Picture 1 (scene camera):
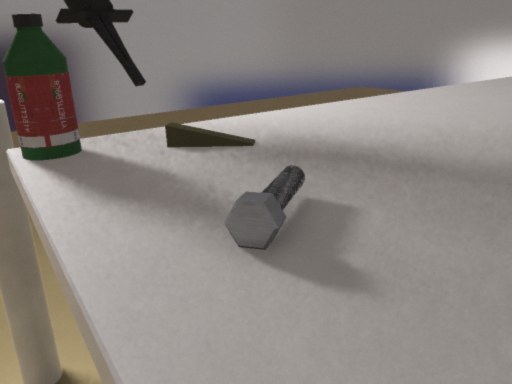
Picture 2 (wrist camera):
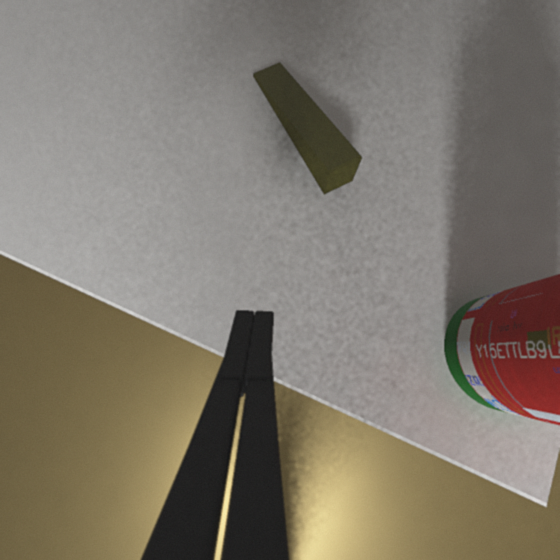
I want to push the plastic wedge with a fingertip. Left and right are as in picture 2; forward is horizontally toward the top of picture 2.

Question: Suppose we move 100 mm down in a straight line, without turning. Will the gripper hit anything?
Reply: Yes.
